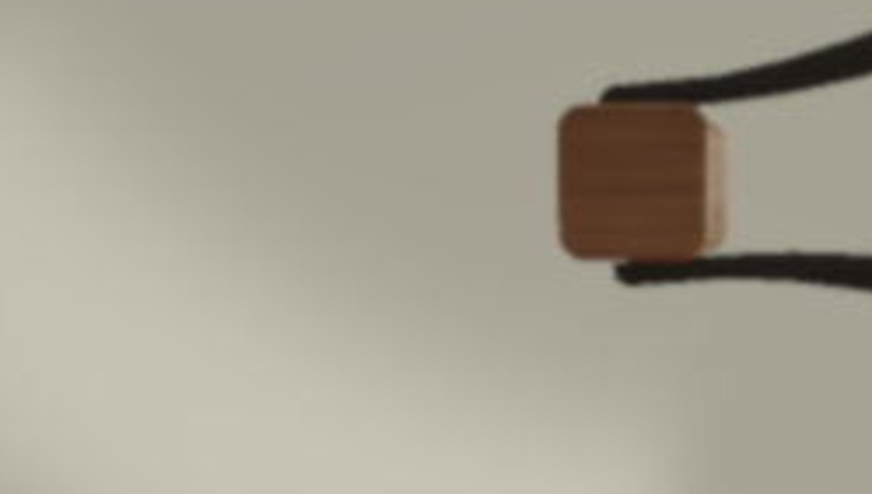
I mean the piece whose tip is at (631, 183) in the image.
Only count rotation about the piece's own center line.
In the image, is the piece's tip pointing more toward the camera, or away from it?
Toward
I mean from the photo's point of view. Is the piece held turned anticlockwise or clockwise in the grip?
Clockwise
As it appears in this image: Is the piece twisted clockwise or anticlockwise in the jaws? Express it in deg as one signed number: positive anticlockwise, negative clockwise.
-5
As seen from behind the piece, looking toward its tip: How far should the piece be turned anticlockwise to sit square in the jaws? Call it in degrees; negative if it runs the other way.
-5
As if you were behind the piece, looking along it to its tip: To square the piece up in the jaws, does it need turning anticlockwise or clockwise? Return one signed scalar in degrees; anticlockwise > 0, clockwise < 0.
-5
